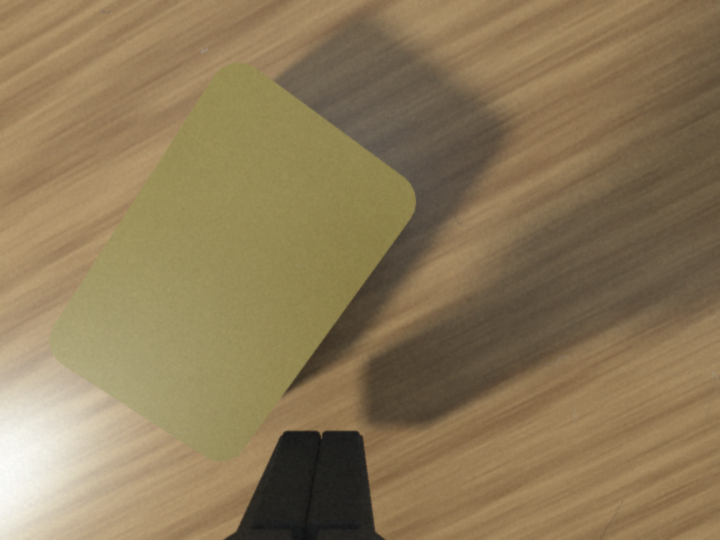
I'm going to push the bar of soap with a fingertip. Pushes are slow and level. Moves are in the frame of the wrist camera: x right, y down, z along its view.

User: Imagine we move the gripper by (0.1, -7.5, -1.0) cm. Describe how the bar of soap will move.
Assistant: It slides, and turns counterclockwise by about 25° (seen from above).

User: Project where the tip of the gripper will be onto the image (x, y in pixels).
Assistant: (320, 184)

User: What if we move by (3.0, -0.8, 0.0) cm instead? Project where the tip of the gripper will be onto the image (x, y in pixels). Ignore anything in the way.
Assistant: (431, 441)
